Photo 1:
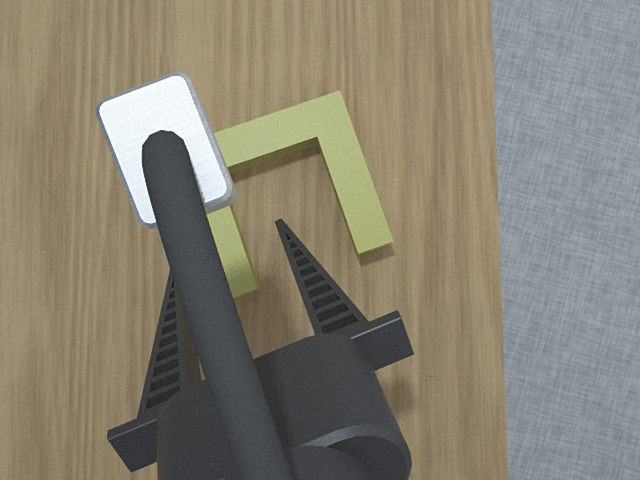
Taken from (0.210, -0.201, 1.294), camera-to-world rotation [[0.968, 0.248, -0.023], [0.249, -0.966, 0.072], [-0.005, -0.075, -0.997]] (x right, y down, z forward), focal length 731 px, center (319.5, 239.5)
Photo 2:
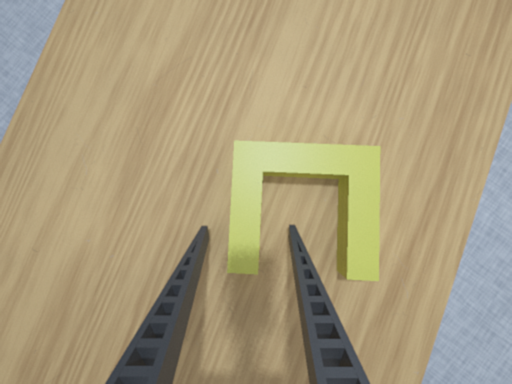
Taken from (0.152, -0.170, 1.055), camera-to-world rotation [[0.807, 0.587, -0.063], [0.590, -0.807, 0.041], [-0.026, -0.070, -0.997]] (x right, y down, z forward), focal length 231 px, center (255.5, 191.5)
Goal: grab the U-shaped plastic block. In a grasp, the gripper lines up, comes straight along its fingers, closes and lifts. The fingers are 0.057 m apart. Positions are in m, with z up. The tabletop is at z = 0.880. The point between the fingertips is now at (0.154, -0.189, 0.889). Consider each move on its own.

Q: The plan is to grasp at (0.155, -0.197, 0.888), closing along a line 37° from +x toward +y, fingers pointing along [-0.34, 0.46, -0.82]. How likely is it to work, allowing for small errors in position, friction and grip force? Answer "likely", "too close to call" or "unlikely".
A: likely

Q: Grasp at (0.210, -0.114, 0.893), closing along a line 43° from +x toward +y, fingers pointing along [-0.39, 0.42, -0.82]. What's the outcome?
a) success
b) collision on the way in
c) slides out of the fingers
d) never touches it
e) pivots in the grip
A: a

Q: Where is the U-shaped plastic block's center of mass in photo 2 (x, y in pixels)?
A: (302, 197)

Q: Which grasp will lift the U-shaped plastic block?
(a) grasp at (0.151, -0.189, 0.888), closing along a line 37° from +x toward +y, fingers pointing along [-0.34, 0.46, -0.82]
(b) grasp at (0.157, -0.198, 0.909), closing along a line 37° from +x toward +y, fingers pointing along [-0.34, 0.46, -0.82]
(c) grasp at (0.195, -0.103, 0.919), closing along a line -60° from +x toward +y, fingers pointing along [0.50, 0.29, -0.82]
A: (a)

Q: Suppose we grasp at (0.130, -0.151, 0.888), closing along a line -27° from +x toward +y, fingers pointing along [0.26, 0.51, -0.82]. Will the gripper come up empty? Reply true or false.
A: true

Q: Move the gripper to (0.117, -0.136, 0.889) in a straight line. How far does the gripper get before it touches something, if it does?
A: About 0.035 m
